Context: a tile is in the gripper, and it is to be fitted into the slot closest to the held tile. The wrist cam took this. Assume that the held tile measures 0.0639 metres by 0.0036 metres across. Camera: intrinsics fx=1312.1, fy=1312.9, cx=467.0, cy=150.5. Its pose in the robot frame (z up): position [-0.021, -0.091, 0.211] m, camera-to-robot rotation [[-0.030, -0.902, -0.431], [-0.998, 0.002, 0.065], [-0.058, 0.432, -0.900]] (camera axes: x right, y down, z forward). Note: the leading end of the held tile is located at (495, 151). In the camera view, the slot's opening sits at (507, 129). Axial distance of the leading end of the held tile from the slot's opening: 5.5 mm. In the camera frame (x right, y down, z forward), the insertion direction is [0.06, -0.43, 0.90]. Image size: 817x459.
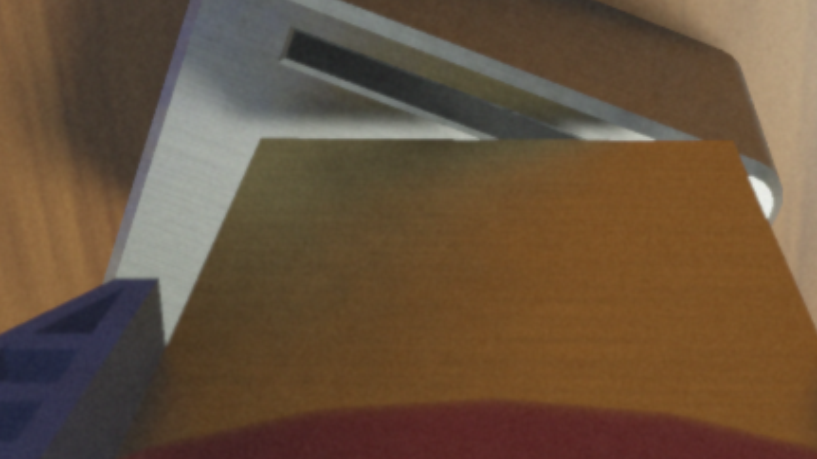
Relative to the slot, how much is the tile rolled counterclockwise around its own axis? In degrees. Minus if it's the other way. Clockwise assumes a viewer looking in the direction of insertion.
21

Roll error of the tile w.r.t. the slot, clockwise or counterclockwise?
counterclockwise

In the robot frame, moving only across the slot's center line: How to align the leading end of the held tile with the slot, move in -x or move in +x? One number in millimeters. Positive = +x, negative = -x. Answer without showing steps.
0.7

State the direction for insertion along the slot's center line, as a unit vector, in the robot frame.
[0.00, 0.00, -1.00]

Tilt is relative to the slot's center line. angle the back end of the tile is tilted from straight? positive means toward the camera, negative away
+3°

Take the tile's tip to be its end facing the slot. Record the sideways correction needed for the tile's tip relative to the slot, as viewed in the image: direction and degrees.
Right, 2°

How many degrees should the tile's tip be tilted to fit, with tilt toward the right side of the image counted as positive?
2°

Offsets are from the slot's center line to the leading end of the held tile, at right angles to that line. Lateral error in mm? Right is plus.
-1.4 mm

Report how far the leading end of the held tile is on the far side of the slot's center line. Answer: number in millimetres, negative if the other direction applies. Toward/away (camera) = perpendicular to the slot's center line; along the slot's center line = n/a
0.8

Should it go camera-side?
Yes.
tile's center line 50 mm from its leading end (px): (494, 339)
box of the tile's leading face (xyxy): [260, 137, 732, 165]
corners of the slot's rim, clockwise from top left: (293, 32), (725, 196), (712, 221), (283, 60)
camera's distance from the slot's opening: 18.3 cm
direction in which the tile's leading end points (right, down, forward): [0.02, -0.38, 0.93]
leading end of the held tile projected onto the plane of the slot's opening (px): (497, 133)
